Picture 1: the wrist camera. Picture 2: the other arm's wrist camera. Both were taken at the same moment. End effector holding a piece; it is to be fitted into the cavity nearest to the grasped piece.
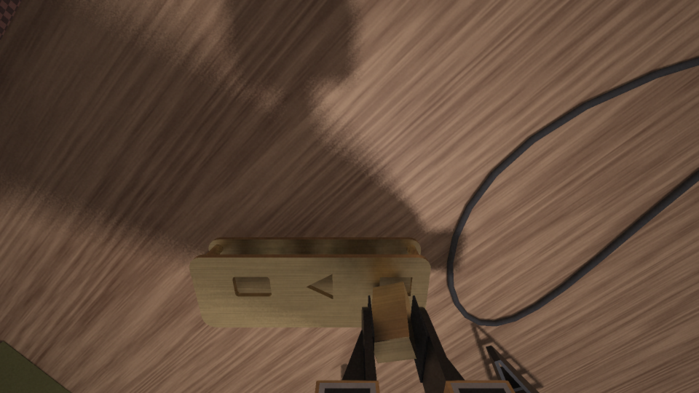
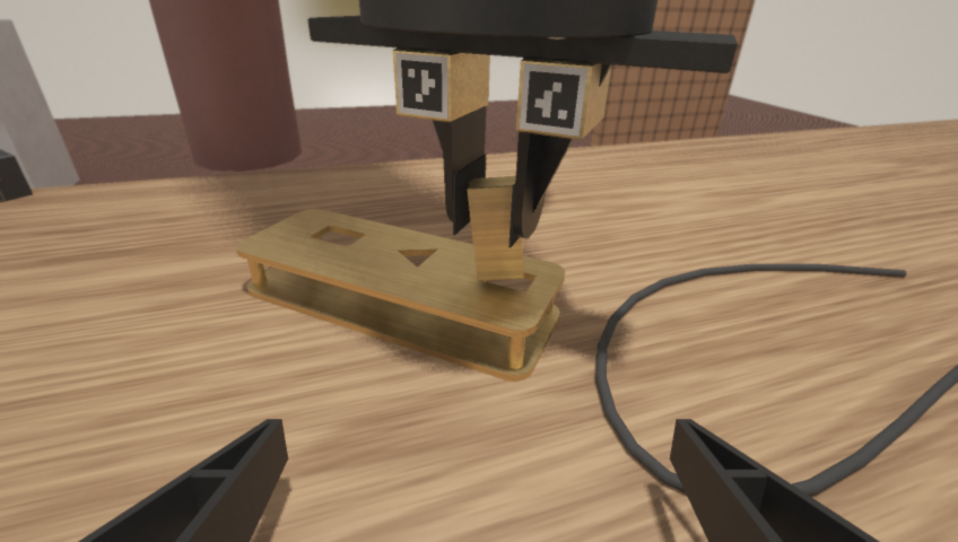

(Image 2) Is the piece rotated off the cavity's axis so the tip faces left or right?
Right
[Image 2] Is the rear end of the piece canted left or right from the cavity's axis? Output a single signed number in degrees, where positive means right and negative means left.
-7.1
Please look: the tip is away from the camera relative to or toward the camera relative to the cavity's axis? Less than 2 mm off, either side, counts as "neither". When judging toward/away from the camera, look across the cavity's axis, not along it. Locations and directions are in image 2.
neither
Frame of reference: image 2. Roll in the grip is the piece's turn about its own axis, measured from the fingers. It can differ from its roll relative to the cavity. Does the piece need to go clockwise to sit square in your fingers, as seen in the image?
Yes
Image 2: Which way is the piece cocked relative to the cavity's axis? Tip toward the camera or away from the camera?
Toward
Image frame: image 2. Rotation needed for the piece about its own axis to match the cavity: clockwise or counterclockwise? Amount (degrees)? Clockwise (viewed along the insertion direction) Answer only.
Clockwise, 19.6 degrees
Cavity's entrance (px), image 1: [395, 286]
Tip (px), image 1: [391, 293]
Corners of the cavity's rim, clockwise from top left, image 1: [379, 277], [412, 277], [410, 296], [379, 296]
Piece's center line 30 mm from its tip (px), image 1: [393, 349]
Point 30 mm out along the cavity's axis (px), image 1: [409, 341]
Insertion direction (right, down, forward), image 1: [0.00, -0.33, 0.94]
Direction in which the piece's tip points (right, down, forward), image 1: [0.14, -0.31, 0.94]
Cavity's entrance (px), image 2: [509, 278]
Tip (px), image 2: [501, 272]
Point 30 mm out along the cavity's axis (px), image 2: [515, 193]
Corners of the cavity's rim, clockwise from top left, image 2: [494, 265], [537, 275], [526, 292], [480, 280]
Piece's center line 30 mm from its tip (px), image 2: [493, 184]
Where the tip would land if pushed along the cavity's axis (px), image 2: [500, 278]
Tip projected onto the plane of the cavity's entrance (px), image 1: [390, 289]
